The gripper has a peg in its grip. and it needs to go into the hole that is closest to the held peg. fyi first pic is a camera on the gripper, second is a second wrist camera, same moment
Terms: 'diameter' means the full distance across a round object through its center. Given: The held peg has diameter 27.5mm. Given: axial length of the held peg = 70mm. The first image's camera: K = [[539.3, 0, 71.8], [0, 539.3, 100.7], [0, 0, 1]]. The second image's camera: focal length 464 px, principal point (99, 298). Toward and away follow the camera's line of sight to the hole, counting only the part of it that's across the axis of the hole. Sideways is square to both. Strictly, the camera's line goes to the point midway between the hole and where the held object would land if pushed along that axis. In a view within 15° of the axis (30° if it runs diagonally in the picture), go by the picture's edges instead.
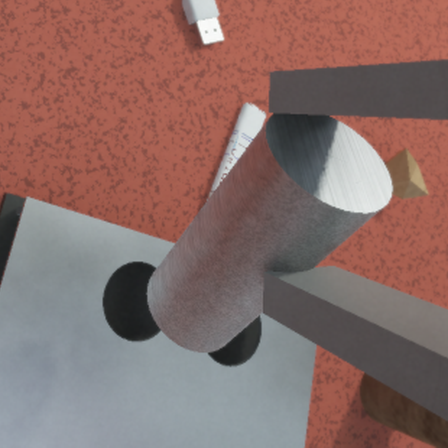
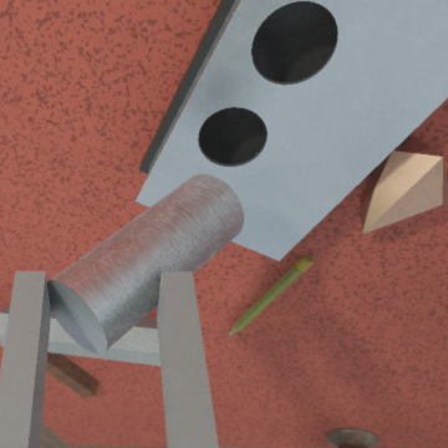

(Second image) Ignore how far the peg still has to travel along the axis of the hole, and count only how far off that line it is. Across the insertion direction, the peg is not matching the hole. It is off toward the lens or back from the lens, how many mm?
Back from the lens, 2.2 mm.

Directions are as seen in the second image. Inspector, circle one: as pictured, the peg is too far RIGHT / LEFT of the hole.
Left

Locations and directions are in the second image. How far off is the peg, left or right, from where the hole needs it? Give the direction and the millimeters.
5.0 mm left

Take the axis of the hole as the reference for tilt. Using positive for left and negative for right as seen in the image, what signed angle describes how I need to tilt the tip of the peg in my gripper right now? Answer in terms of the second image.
32°

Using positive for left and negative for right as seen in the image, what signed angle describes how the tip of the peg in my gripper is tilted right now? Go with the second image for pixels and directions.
-32°

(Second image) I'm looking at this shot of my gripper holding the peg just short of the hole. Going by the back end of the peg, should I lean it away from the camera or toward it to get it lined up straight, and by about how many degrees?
Away from the camera, 4°

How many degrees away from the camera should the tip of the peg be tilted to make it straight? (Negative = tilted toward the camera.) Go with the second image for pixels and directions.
-4°
